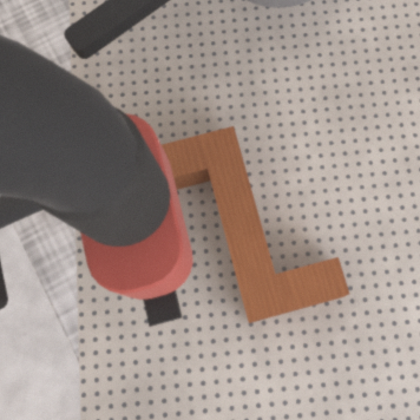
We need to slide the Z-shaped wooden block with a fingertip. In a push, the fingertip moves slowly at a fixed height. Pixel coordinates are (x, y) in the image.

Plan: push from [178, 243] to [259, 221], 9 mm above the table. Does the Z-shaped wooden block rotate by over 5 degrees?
No
